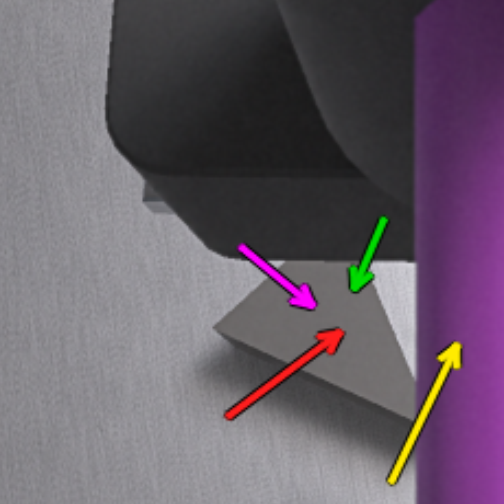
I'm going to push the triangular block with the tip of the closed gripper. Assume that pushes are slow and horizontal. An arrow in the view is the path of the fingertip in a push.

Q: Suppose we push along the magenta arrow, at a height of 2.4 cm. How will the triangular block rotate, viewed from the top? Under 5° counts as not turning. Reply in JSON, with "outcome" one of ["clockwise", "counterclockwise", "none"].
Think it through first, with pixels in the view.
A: The push goes from (241, 247) to (311, 305).
In the view, it goes mostly right.
The center of mass is at (336, 332). Projected to the push's height, it's at (333, 327).
The push's line passes through the center of mass.
Pushing right, through the center of mass, slides it with almost no turn.
Answer: {"outcome": "none"}
